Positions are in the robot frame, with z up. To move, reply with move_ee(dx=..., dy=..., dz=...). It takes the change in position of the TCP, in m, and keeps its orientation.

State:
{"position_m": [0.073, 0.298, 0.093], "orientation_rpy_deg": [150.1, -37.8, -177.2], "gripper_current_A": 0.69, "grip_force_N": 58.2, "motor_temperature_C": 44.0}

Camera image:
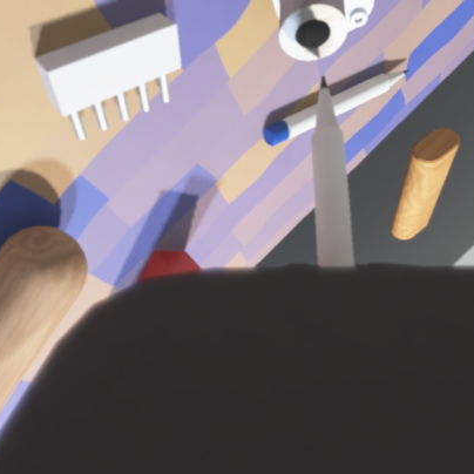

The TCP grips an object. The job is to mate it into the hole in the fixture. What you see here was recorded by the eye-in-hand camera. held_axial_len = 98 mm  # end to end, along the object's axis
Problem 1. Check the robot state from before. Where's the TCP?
[0.073, 0.298, 0.093]
